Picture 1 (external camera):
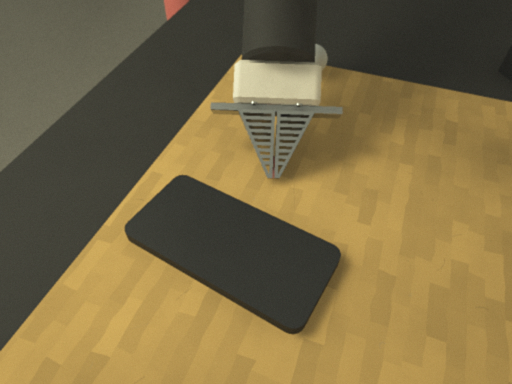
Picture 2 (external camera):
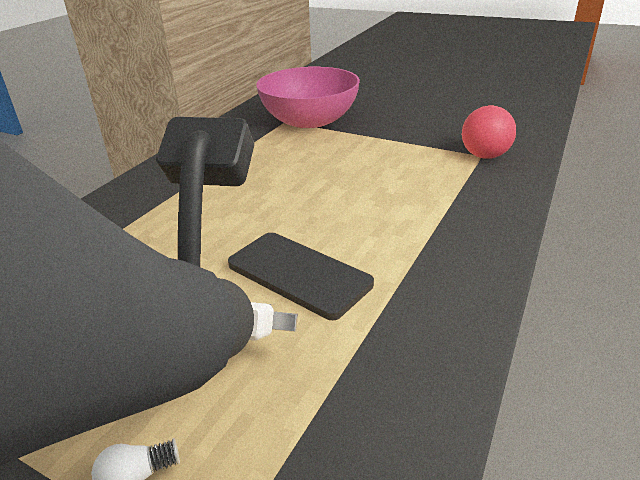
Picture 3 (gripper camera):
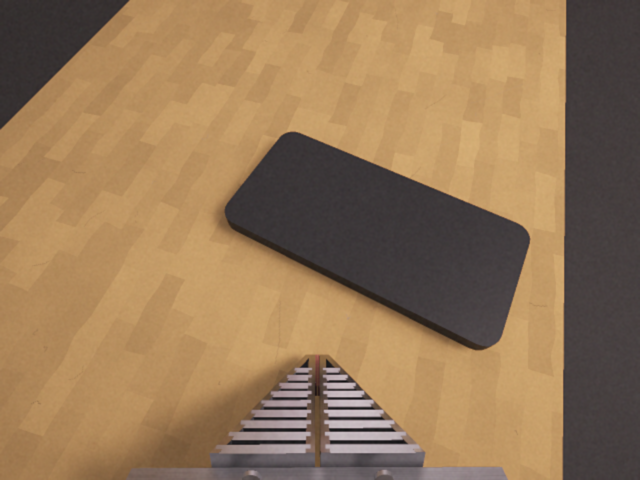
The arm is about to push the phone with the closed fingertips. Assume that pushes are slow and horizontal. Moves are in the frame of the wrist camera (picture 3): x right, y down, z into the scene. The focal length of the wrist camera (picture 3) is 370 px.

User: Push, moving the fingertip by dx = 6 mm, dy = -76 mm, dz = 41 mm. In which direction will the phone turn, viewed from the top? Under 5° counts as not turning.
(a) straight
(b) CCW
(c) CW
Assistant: c
